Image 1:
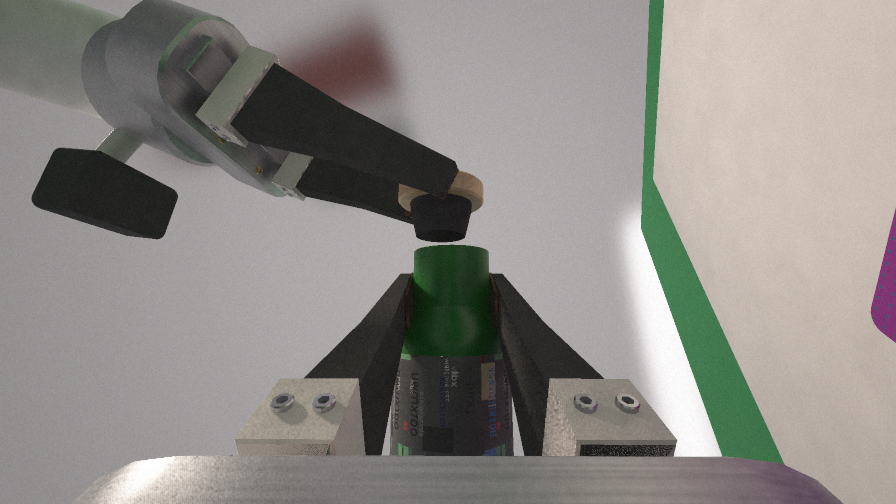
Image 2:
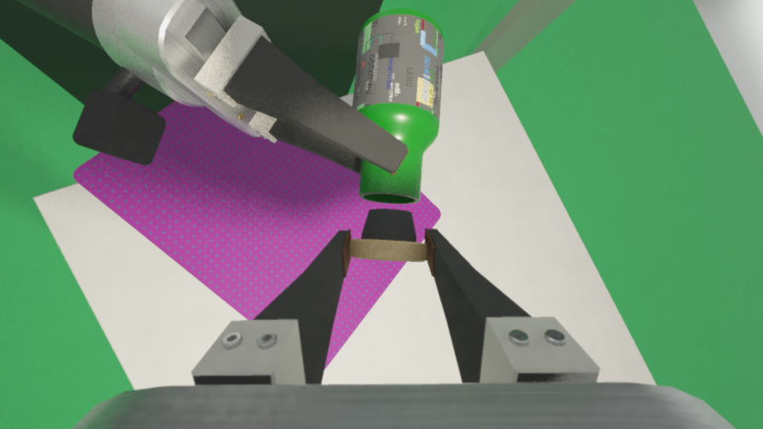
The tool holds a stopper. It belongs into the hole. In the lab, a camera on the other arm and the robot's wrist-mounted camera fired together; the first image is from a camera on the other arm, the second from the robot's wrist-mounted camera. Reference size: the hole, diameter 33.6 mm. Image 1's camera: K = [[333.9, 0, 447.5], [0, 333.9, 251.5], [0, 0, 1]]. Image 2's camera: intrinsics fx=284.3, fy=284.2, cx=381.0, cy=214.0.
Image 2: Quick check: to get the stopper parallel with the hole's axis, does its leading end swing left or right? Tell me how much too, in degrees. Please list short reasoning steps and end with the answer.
Leading end at (390, 211)
20 mm back along its center line: (388, 244)
If it were straight, that would be at (387, 244)
The difference has a component of 0.6 px right
At about 1.64 px/mm, that's 0.6 / 1.64 = 0.4 mm
Its tail end leans asin(0.4 / 20) = 1° that way, so its leading end points left
Answer: right, 1°

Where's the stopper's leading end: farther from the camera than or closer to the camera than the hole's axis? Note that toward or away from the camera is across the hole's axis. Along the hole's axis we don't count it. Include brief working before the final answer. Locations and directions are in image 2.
Image 2: leading end at (390, 211), hole at (389, 199)
Image 1: leading end at (440, 236), hole at (451, 252)
Let g be the gap along the axis, d the offset away from image 2's camera, and s the offset to the right in image 2
s ≈ 1.4 mm
In image 2 it looks 7.8 mm out along the axis: 0.98 g + 0.18 d = 7.8
In image 1 it looks -5.8 mm across the axis (right is positive): 1.0 d + 0.03 s = -5.8
Solving: g = 9.0 mm, d = -5.8 mm
Answer: closer
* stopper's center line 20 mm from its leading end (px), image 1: (441, 201)
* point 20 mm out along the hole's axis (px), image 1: (451, 216)
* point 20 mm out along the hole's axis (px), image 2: (386, 230)
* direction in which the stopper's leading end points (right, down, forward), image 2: [0.06, -0.99, 0.11]
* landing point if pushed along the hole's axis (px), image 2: (391, 197)
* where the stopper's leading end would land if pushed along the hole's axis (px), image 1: (440, 252)

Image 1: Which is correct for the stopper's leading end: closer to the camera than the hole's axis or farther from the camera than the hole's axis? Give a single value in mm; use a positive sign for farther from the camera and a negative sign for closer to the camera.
1.7

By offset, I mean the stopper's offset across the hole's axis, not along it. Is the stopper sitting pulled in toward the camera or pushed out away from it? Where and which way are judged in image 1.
Pushed out away from the camera, 1.7 mm.

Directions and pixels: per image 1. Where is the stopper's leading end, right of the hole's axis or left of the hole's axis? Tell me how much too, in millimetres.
left, 5.7 mm

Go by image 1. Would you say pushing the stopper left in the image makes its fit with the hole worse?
Yes
